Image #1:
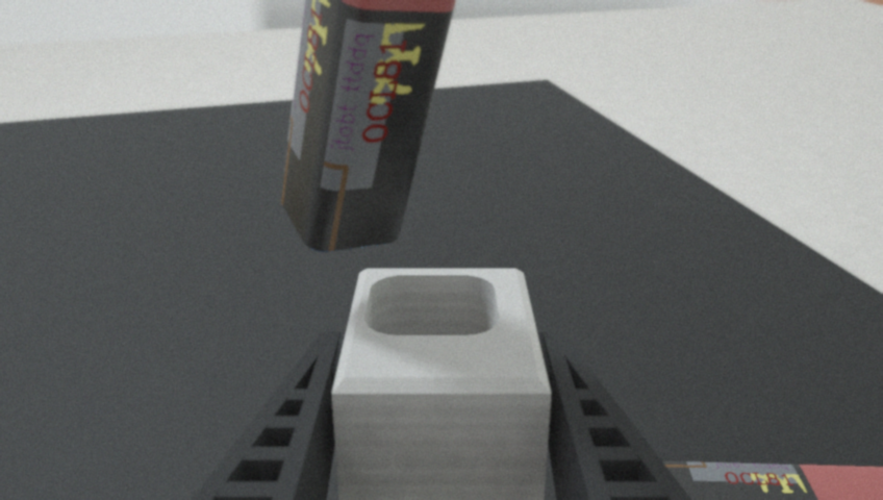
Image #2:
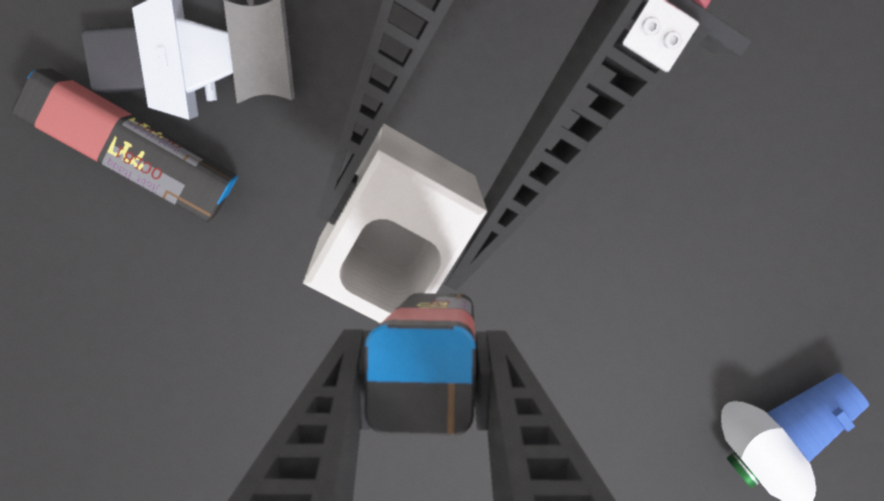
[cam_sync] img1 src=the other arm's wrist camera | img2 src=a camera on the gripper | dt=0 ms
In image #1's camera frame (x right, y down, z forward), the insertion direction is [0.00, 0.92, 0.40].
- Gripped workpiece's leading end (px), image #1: (339, 218)
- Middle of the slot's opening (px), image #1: (432, 302)
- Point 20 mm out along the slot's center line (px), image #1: (431, 219)
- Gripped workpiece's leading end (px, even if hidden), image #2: (438, 327)
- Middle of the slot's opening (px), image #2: (390, 267)
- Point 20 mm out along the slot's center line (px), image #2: (388, 290)
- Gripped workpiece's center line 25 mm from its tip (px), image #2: (435, 338)
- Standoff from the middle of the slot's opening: 19 mm
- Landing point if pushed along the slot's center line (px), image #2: (436, 304)
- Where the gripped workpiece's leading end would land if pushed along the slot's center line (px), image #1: (344, 294)
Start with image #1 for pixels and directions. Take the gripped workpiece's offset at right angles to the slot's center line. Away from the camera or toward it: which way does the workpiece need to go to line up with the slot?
toward
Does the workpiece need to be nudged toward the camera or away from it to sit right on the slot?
Toward it
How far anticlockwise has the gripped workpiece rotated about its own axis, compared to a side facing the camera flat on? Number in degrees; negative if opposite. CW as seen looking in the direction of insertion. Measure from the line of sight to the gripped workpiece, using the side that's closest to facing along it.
28
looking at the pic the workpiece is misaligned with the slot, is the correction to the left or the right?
to the right
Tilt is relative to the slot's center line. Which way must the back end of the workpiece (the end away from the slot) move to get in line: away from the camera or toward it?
Away from the camera
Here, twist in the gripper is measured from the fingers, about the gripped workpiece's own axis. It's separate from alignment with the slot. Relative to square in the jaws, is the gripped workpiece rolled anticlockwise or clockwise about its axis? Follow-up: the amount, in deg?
0°
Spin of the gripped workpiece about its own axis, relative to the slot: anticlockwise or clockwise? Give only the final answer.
Anticlockwise
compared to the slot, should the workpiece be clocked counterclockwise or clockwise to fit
clockwise
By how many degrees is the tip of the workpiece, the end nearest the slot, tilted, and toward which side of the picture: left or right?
12° to the left
